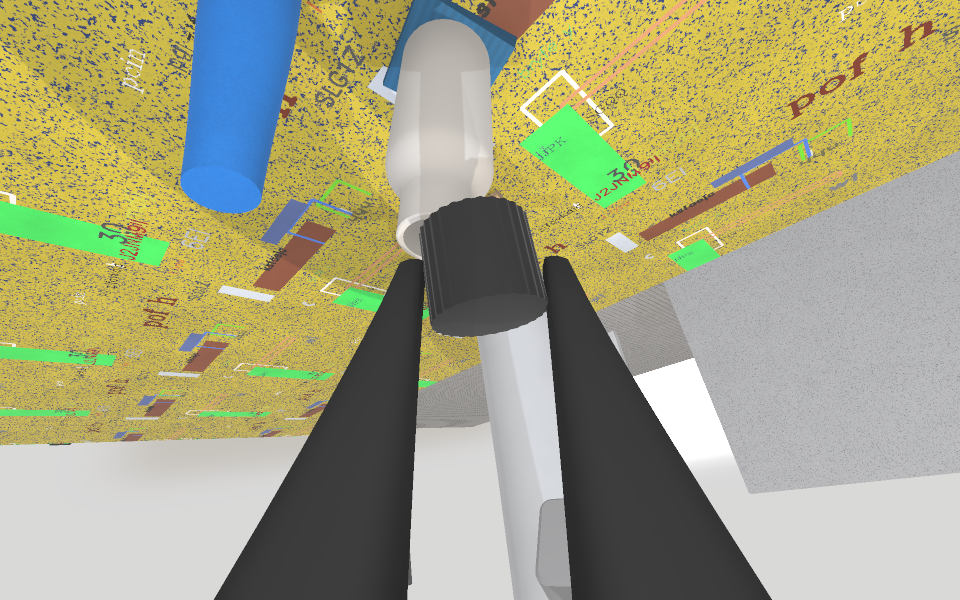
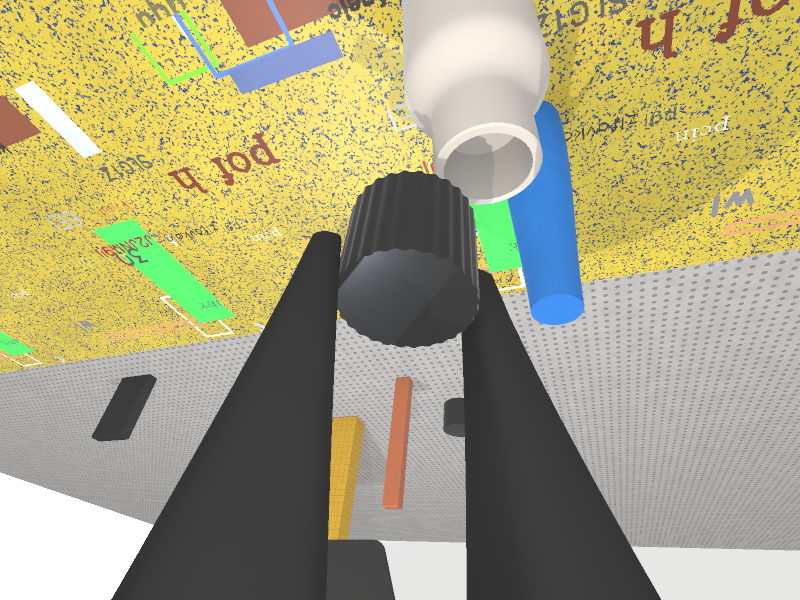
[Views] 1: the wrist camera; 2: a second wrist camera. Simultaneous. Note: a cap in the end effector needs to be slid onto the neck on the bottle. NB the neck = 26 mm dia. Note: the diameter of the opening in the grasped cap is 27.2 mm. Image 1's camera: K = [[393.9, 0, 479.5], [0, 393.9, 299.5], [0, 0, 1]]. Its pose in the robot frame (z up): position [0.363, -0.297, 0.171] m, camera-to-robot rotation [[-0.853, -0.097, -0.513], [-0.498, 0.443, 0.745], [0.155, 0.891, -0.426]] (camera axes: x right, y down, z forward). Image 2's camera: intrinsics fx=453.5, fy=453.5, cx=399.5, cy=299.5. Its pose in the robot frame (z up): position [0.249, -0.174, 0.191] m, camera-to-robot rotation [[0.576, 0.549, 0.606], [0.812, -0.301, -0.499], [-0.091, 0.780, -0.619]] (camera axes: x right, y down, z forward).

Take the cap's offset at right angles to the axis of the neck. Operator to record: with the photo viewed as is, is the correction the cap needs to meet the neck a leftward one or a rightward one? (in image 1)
Leftward

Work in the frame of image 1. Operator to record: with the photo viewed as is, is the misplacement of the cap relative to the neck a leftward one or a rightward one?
Rightward

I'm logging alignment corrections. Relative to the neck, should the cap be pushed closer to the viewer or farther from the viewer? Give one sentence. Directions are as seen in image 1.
It should be pushed farther from the viewer.

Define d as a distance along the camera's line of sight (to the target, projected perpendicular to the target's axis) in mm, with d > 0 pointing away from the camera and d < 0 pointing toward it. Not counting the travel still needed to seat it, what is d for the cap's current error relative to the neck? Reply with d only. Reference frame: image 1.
-17.0

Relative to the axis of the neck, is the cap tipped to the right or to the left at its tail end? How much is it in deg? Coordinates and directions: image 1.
10° right

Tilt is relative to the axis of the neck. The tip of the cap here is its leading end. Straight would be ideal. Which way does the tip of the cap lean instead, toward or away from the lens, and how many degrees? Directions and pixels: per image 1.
Toward the lens, 8°

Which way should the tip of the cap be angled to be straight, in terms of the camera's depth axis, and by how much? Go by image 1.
Away from the camera, 8°

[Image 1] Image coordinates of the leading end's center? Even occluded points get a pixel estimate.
(473, 230)

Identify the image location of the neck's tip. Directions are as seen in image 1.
(435, 240)

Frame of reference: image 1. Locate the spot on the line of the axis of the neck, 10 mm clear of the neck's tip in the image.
(434, 265)

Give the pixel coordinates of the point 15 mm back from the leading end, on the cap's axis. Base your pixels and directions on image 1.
(482, 277)

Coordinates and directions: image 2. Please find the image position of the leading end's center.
(412, 224)

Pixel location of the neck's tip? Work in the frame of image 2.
(487, 169)

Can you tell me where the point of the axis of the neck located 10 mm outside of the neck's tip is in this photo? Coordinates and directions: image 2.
(492, 199)

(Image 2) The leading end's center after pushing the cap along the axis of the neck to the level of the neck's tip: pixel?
(411, 196)

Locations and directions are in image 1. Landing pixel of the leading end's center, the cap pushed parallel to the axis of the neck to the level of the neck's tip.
(473, 205)

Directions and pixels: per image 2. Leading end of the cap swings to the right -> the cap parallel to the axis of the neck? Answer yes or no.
No

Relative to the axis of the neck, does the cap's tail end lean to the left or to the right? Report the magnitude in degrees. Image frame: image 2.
3° left

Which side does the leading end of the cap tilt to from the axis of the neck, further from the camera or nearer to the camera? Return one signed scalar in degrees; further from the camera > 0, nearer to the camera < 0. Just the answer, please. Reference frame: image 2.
12

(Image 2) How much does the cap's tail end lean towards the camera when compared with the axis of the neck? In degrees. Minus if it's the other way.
12
